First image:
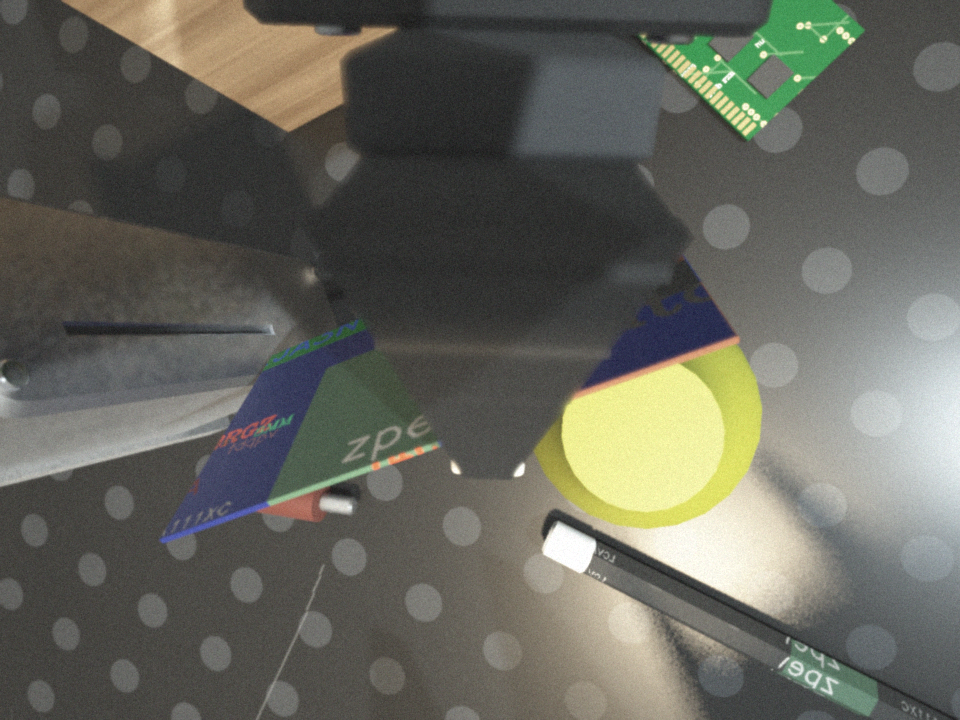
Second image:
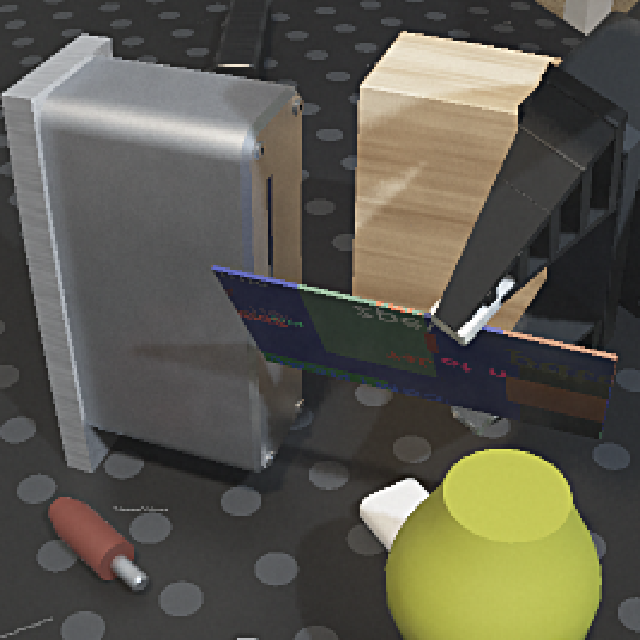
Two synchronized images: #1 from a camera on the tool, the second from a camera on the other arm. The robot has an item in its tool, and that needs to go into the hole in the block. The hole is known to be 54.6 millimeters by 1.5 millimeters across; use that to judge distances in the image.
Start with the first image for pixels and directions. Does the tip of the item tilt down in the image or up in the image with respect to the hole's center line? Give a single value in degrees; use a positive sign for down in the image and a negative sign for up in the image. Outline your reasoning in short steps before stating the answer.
Tip at (227, 431)
50 mm back along its center line: (470, 336)
If it were straight, that would be at (471, 338)
The difference has a component of 2.7 px up in the image
At about 5.95 px/mm, that's 2.7 / 5.95 = 0.5 mm
Its back end leans asin(0.5 / 50) = 1° that way, so its tip points down in the image
Final answer: 1
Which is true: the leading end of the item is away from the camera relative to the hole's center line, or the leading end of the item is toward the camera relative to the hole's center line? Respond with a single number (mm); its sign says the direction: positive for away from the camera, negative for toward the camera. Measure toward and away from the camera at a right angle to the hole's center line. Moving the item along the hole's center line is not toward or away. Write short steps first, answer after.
The first image: tip at (227, 431), hole at (192, 329)
The second image: tip at (241, 317), hole at (271, 274)
Let g be the gap along the axis, d the offset away from the first image's camera, and s the offset downward in the first image
s ≈ 20.0 mm
In the first image it looks -3.0 mm out along the axis: 0.82 g + 0.58 d - 0.05 s = -3.0
In the second image it looks 11.4 mm across the axis (down is positive): 0.67 d + 0.74 s = 11.4
Solving: g = 1.2 mm, d = -5.1 mm
Final answer: -5.1
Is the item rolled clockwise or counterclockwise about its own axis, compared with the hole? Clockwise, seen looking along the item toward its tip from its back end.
Counterclockwise
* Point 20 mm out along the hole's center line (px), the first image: (280, 291)
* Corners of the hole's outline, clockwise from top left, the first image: (71, 324), (269, 326), (271, 332), (74, 333)
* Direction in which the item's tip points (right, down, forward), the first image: [-0.91, 0.34, 0.23]
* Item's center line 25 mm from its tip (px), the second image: (343, 341)
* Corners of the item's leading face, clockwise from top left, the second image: (214, 268), (265, 355), (264, 359), (212, 271)
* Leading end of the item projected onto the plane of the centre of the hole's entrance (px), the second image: (237, 316)
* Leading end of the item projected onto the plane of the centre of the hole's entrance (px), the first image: (222, 433)
